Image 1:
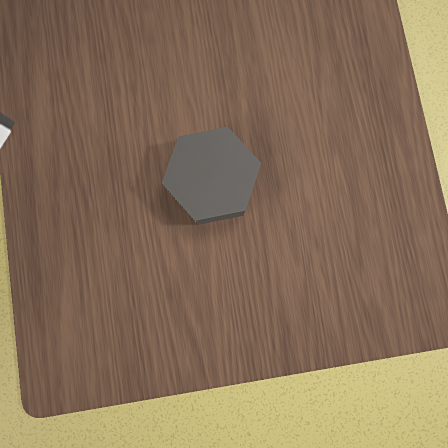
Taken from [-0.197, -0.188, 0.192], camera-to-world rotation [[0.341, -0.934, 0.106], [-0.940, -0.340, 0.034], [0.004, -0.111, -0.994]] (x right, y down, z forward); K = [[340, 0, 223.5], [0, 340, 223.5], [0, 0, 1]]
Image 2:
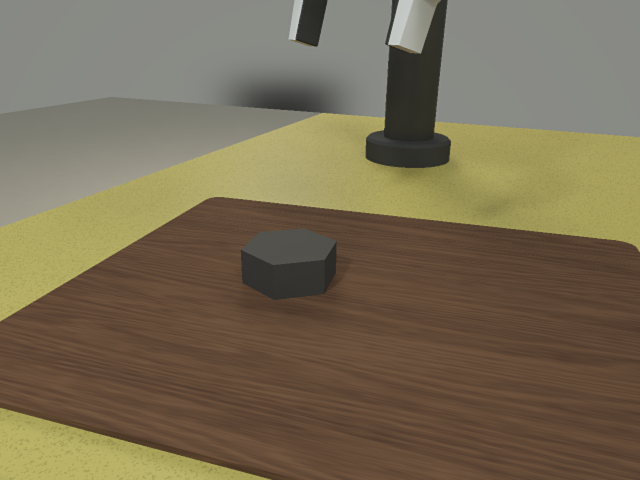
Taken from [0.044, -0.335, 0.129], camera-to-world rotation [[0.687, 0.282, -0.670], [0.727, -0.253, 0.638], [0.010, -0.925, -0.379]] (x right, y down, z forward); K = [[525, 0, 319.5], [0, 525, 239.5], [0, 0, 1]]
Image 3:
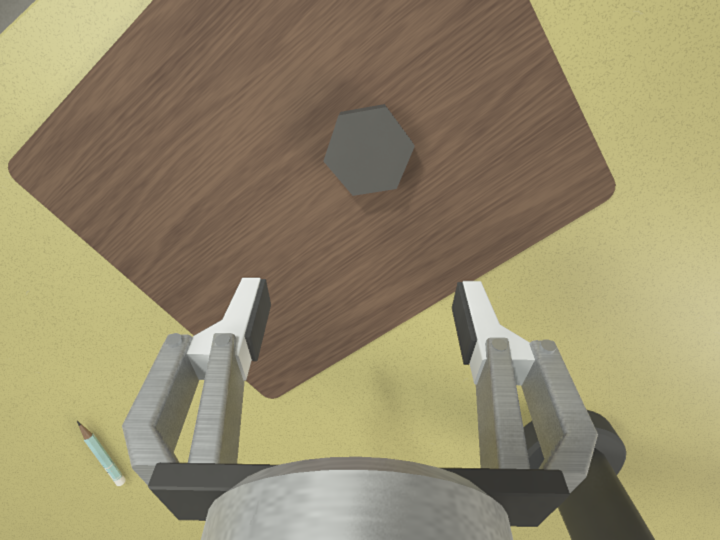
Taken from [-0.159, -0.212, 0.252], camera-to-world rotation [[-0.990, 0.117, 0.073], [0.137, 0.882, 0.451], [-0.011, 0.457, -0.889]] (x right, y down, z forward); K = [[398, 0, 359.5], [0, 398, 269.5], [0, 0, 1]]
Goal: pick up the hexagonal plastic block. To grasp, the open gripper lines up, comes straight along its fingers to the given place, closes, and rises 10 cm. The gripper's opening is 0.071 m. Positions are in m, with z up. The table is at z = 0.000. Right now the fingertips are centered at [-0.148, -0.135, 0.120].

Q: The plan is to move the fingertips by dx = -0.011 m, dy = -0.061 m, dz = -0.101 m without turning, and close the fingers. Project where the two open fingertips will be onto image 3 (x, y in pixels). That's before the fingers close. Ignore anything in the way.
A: [301, 96] and [433, 98]

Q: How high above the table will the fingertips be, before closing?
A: 0.019 m

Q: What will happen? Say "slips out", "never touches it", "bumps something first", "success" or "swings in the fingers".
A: slips out
